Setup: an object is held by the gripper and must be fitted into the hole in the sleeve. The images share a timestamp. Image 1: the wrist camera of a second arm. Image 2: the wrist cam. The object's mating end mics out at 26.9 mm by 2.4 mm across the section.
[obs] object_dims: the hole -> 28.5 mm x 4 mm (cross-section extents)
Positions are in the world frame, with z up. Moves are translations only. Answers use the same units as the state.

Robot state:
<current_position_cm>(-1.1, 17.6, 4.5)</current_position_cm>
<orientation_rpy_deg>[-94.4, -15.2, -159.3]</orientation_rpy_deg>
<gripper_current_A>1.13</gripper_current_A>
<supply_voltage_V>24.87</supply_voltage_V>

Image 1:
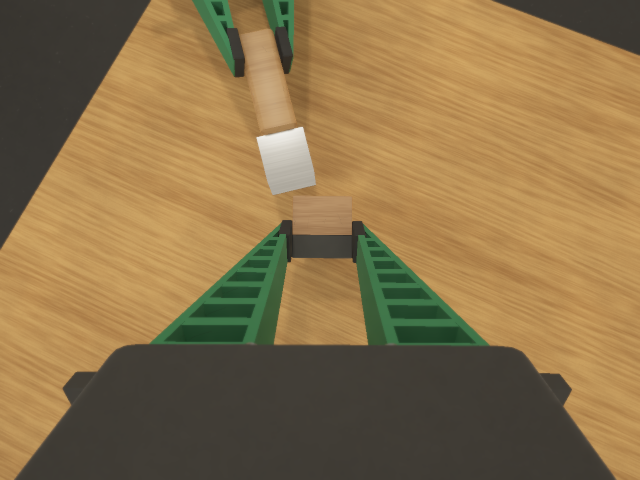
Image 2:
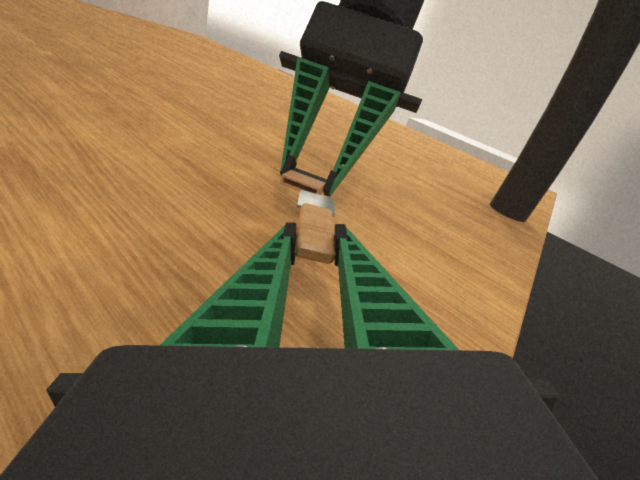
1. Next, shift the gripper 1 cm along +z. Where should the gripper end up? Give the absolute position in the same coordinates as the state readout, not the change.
(-1.1, 17.6, 5.5)
